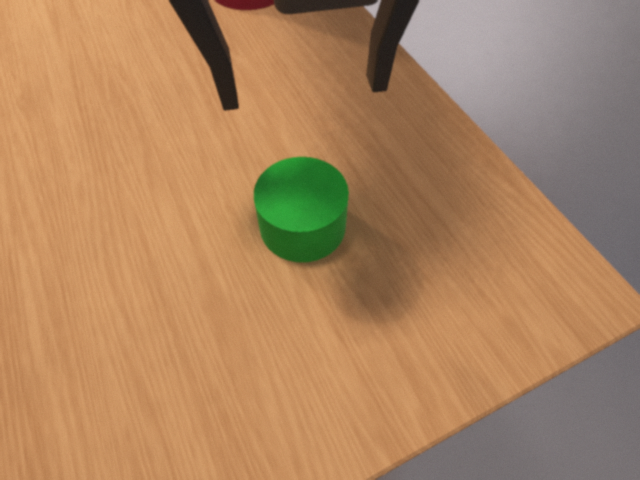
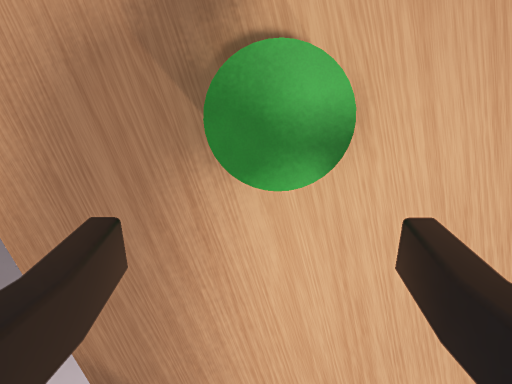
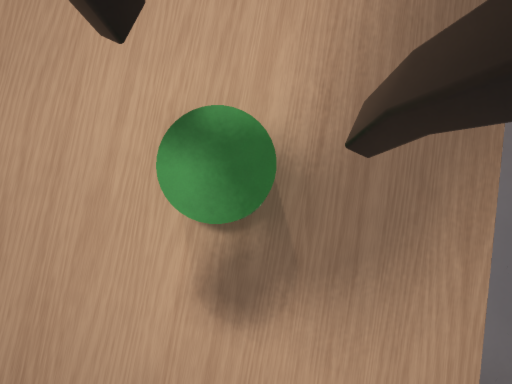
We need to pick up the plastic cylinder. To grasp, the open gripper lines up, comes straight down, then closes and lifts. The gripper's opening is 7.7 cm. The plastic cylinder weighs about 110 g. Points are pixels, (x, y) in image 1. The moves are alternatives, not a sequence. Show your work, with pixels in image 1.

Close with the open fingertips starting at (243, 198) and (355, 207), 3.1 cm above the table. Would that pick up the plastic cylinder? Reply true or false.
Way in: clear.
The fingers overlap it by 0.8 cm from their tips.
Width at the pads: 6.3 cm
Once gripped, the pads press on it head-on.
Weight: about 110 g
Center of mass: (302, 209), 0.3 cm horizontally from the middle of where it's gripped
The pads can hold that.
Answer: true

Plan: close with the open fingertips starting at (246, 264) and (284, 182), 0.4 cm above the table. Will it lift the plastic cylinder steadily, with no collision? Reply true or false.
Way in: clear.
The fingers overlap it by 3.6 cm from their tips.
They meet a corner or a slope.
That's too steep for friction to hold.
Answer: false

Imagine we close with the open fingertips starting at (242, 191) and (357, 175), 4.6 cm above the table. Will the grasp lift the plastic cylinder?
Way in: clear.
Between the pads: nothing. They close 0.6 cm short of it.
Answer: No.

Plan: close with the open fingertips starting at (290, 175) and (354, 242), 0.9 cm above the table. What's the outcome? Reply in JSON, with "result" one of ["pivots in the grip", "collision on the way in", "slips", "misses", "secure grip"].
Way in: clear.
The fingers overlap it by 3.0 cm from their tips.
Width at the pads: 6.0 cm
Once gripped, the pads press on it about 15° from head-on.
Weight: about 110 g
Center of mass: (302, 209), 1.7 cm horizontally from the middle of where it's gripped
The pads can hold that.
Answer: {"result": "secure grip"}

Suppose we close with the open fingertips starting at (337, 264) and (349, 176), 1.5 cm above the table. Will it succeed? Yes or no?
Way in: clear.
The fingers overlap it by 2.5 cm from their tips.
They meet a corner or a slope.
That's too steep for friction to hold.
Answer: No
